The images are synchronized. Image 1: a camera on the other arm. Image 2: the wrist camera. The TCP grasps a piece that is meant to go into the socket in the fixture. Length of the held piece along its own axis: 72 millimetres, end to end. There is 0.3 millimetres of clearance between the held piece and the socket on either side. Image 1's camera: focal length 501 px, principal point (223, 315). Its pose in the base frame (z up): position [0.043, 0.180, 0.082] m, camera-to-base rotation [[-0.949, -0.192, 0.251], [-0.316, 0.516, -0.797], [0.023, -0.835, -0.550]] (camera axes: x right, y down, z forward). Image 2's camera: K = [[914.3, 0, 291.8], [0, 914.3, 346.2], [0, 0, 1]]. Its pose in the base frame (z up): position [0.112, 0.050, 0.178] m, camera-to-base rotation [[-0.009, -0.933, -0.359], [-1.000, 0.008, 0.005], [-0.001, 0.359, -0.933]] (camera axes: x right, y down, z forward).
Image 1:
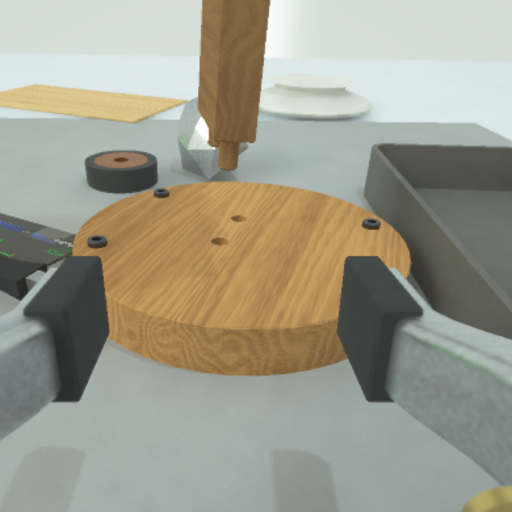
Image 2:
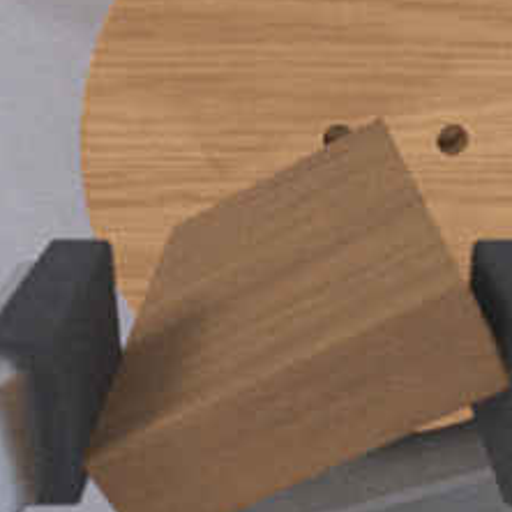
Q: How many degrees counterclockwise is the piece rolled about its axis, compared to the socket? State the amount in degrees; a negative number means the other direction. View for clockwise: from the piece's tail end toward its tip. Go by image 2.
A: 28.1
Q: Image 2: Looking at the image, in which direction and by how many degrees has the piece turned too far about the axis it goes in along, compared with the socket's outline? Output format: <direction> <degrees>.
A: counterclockwise 28.1
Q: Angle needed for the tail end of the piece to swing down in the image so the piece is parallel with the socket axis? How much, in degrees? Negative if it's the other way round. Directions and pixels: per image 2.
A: -3.0
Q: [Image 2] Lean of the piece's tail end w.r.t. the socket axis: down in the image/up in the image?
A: Down
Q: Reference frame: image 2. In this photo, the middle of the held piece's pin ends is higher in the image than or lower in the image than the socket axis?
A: Lower
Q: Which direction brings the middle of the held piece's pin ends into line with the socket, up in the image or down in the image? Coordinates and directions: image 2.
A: Up
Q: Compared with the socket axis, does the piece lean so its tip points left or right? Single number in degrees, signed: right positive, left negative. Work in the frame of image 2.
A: -0.2
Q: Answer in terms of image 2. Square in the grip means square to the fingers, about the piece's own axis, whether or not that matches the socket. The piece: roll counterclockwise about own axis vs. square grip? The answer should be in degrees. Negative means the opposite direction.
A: 28.1
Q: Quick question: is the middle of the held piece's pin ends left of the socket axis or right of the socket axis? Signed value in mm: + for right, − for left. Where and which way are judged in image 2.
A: -18.3
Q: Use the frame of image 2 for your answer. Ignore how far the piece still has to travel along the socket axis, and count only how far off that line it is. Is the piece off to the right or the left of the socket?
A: It's off to the left.
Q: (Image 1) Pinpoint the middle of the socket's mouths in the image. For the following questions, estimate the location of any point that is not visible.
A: (229, 229)
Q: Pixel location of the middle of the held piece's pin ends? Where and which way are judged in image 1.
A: (221, 156)
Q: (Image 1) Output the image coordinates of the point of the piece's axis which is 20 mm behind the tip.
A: (227, 75)
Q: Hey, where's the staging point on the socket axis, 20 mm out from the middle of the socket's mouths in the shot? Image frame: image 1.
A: (231, 169)
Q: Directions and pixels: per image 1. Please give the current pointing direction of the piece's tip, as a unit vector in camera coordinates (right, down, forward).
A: [-0.07, 0.82, 0.56]
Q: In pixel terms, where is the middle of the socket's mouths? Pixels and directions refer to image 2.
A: (395, 140)
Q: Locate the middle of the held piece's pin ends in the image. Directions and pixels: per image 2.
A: (291, 188)
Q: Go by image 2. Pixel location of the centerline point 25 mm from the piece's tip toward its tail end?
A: (291, 239)
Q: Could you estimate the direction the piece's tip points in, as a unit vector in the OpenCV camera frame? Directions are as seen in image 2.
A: [0.00, -0.41, 0.91]
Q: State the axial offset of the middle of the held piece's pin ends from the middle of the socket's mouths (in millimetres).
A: 29.1
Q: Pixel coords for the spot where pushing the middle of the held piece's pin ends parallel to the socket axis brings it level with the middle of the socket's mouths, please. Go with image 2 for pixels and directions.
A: (291, 156)
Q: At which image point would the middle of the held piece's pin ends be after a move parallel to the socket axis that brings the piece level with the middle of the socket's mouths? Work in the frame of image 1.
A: (219, 253)
